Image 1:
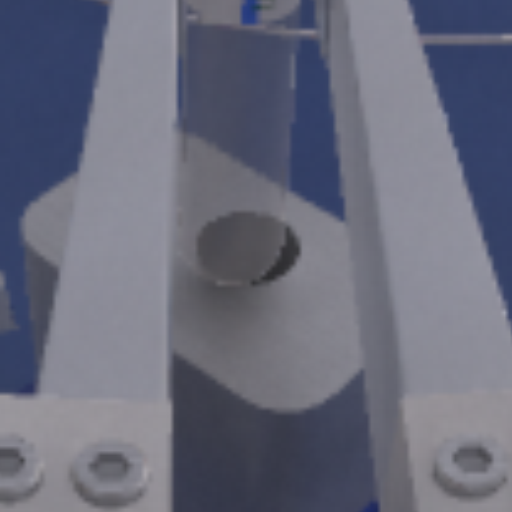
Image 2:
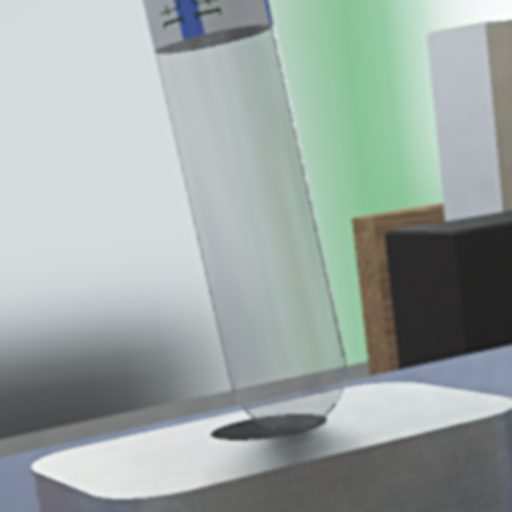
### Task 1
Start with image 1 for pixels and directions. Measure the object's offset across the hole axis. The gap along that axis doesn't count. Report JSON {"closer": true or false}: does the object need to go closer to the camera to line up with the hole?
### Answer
{"closer": false}

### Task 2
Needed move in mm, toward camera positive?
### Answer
-6.4 mm

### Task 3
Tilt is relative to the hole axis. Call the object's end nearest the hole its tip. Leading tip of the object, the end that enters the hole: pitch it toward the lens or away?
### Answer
Away

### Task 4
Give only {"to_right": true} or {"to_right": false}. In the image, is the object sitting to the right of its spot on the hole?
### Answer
{"to_right": false}

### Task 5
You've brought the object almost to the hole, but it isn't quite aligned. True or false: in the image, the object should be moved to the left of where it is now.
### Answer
False

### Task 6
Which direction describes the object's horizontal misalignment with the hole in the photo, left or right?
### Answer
Left
